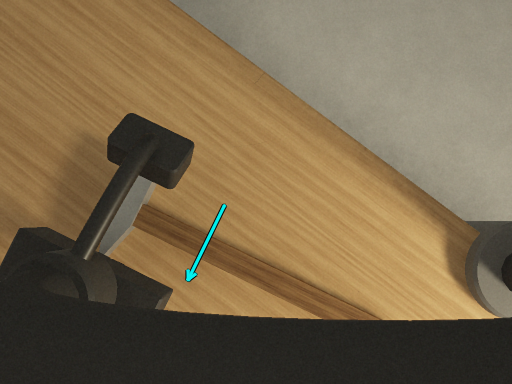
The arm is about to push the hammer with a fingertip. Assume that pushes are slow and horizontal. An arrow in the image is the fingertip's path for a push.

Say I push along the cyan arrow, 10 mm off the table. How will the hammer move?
It slides, and turns clockwise by about 35° (seen from above).

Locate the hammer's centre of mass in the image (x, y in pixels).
[149, 216]
